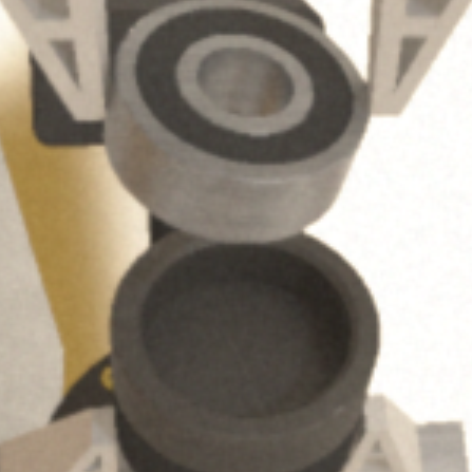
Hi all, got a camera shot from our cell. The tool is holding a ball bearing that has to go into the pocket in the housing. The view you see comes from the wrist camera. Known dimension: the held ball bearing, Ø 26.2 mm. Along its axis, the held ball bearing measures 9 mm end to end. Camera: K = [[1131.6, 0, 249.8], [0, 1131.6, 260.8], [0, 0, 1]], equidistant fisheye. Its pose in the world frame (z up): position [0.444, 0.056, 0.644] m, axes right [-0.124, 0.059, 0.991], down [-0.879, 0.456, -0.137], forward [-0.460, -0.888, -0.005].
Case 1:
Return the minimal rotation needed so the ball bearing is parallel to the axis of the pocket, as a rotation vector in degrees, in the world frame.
[-3, 7, -2]
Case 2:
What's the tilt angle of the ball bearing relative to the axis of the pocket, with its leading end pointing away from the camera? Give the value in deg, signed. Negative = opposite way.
1
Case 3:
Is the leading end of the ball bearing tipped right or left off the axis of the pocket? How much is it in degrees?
left, 8°
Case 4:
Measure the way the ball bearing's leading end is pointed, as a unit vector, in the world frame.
[-0.85, -0.44, -0.29]
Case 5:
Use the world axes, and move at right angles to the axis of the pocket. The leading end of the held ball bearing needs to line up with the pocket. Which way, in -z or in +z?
+z
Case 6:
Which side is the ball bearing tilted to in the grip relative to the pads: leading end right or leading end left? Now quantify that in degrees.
left, 12°
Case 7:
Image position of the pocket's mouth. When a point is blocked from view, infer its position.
(246, 319)
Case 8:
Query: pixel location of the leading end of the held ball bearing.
(227, 144)
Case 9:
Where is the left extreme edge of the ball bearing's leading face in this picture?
(105, 120)
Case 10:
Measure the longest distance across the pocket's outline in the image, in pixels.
212 px
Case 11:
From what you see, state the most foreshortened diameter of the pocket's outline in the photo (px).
171 px
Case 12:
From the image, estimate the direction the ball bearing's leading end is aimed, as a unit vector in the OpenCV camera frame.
[-0.21, 0.59, 0.78]
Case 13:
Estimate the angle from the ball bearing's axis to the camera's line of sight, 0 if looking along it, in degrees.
44°
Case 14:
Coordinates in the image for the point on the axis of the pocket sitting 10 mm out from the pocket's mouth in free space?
(252, 270)
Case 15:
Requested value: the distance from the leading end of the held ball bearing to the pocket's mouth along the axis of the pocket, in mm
31.1 mm
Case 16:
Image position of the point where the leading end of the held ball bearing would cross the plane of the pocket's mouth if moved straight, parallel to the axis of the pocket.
(212, 317)
